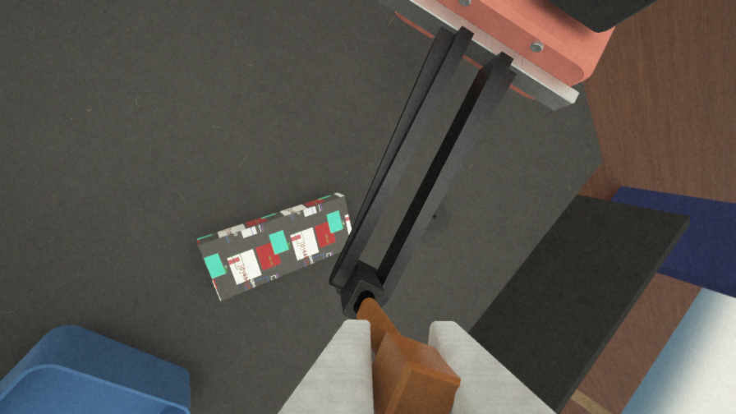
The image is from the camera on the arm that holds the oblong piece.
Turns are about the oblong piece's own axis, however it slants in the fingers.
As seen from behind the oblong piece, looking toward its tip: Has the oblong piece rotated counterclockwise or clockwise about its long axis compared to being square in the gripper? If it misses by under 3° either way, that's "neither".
clockwise
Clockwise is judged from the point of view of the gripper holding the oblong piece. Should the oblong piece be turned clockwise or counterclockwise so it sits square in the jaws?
counterclockwise
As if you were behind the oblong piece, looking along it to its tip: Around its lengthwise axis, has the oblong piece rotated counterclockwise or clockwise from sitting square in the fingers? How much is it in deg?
clockwise, 23°
